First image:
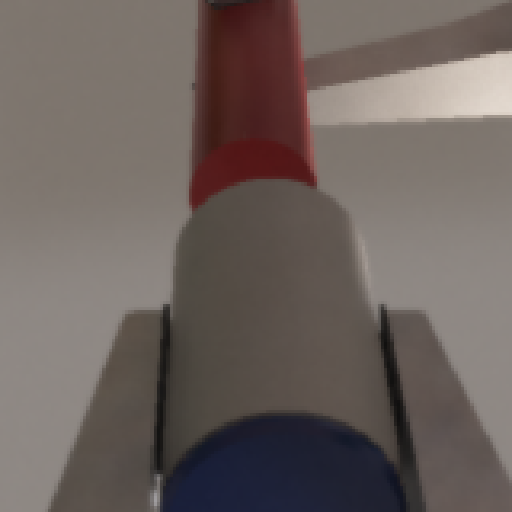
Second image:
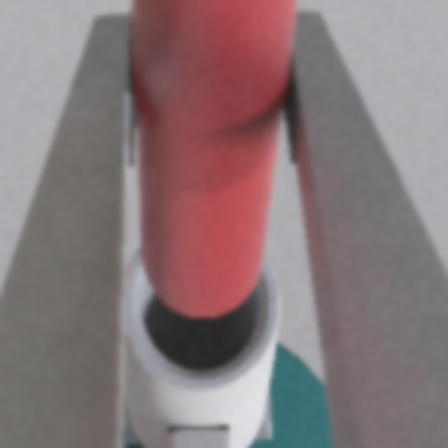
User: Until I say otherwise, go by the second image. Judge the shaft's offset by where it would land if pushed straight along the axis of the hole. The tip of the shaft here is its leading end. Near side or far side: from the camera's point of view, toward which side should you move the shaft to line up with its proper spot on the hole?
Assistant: Near side
